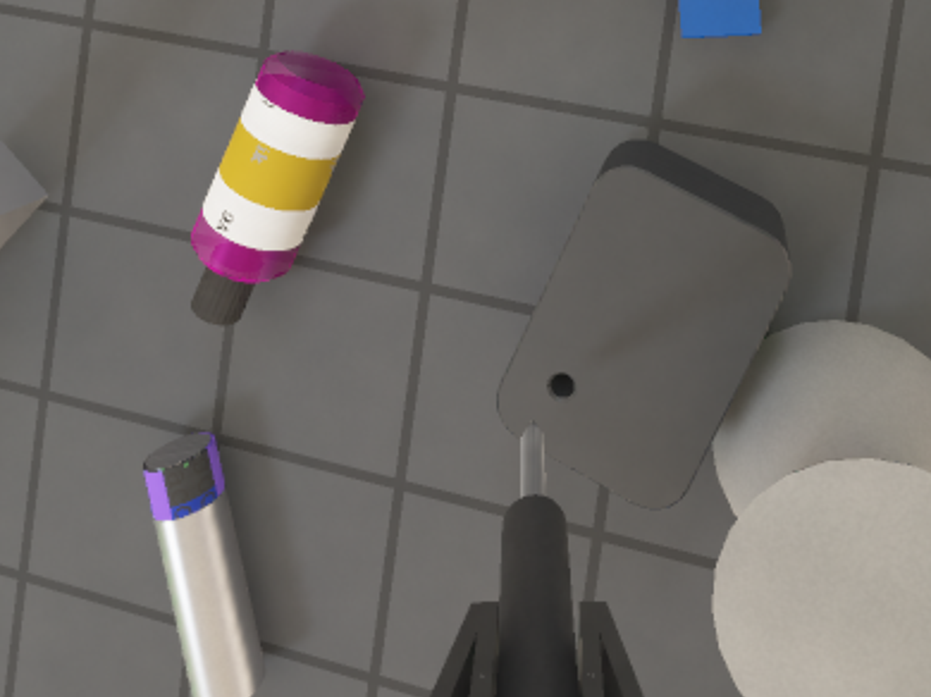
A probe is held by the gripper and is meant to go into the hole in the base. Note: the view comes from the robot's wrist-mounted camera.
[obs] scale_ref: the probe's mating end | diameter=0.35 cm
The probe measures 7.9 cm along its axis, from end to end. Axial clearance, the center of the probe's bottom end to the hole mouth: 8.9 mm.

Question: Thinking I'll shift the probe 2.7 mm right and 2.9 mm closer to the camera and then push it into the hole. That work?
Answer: Not yet. Swing the probe's rear end 11 deg left and 6 deg farther from the camera, pivoting on its tip. Then make that move, and guide it straight in.
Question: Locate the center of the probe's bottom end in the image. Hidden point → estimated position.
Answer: (532, 421)
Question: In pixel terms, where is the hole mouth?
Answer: (562, 387)
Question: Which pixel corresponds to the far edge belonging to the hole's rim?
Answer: (557, 398)
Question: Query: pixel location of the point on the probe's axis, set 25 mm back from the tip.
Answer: (534, 510)
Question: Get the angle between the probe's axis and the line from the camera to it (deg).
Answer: 27
